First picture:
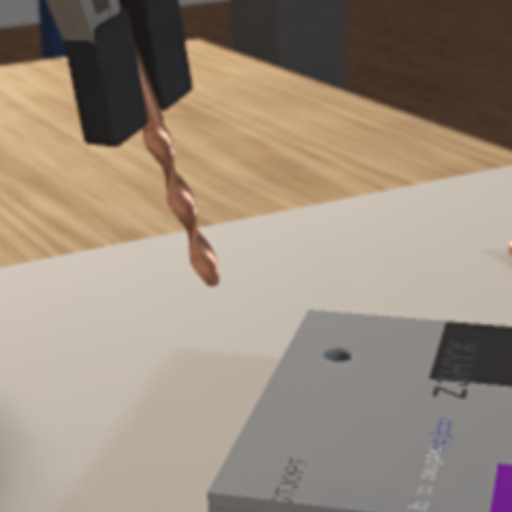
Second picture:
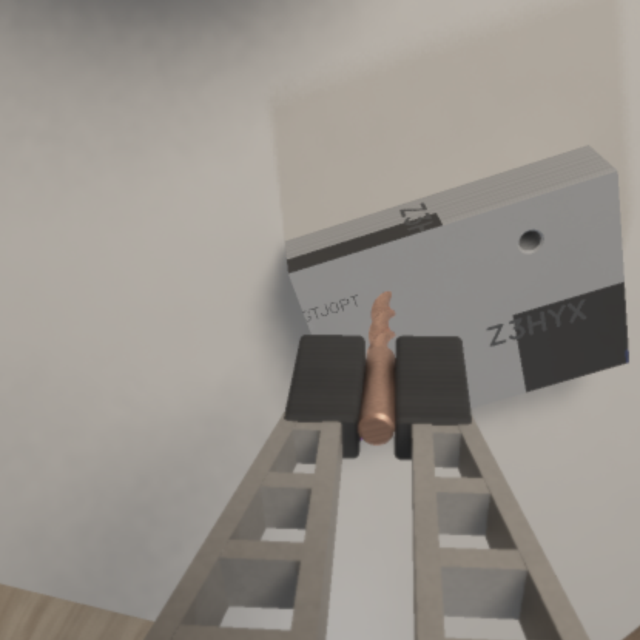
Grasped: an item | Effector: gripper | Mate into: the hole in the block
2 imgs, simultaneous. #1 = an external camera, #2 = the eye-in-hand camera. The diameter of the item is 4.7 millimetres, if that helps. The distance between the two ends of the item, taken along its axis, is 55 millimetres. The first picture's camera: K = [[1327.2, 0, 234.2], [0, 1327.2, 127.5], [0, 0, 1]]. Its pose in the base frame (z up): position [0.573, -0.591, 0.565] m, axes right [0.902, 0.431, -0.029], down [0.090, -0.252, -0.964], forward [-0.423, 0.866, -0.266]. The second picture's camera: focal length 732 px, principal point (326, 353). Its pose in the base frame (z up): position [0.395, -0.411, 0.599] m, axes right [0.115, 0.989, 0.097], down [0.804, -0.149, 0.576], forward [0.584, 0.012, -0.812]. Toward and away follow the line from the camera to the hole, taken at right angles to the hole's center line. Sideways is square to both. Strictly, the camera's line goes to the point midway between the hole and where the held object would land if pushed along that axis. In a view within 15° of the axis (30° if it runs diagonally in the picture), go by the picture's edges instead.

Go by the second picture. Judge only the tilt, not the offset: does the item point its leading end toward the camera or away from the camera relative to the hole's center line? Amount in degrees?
away, 17°

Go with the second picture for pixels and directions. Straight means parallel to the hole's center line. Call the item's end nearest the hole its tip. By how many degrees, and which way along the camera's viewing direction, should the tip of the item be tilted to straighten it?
17° toward the camera

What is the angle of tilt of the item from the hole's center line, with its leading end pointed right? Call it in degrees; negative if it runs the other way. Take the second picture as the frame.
2

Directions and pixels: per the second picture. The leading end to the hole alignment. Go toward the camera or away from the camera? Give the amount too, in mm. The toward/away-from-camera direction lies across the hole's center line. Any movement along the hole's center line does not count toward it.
away, 23.0 mm

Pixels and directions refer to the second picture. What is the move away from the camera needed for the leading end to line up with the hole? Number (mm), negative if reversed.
23.0

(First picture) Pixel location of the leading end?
(211, 282)

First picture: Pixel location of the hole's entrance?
(339, 354)

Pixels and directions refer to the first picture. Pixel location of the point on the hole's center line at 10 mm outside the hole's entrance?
(338, 309)

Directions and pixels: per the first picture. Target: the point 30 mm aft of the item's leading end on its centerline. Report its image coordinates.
(153, 129)

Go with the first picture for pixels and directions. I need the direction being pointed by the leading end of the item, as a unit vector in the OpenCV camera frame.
[0.33, 0.90, 0.28]

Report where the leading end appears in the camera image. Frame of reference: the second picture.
(384, 300)

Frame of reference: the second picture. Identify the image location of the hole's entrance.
(530, 241)

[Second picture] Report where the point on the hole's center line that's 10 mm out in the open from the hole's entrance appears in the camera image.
(544, 261)

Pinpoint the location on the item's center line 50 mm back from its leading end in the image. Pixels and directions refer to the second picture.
(377, 412)

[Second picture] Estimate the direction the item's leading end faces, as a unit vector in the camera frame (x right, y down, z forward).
[0.09, -0.37, 0.93]

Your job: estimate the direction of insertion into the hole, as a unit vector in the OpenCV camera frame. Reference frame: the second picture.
[-0.10, -0.58, 0.81]

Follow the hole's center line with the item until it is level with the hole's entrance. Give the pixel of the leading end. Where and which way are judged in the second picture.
(363, 234)

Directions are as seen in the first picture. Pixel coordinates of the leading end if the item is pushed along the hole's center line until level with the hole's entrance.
(217, 433)
